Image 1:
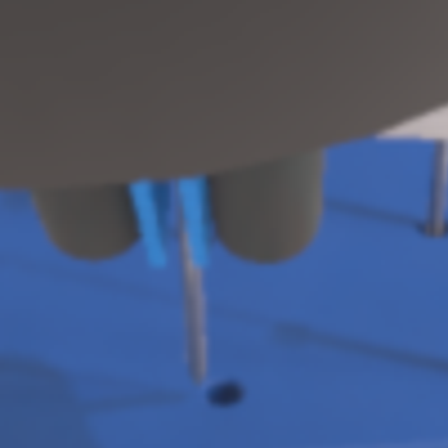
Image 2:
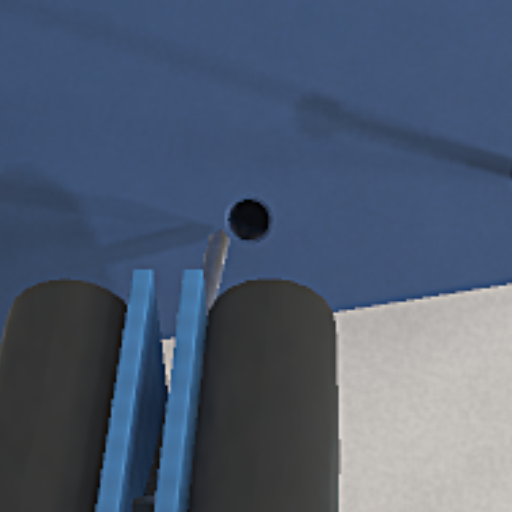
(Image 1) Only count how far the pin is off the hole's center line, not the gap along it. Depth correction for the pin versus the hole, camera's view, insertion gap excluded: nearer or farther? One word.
farther
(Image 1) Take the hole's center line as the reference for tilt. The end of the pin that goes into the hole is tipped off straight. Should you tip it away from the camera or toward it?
toward
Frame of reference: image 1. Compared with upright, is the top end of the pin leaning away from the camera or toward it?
toward
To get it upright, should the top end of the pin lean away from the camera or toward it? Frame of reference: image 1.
away
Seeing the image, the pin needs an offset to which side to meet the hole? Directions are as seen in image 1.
The right
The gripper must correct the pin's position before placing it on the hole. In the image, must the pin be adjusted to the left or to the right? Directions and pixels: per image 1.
To the right
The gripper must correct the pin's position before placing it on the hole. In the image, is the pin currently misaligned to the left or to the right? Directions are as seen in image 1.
To the left
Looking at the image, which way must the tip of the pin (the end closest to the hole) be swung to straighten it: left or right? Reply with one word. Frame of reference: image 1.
left
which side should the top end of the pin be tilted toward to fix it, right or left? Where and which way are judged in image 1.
right
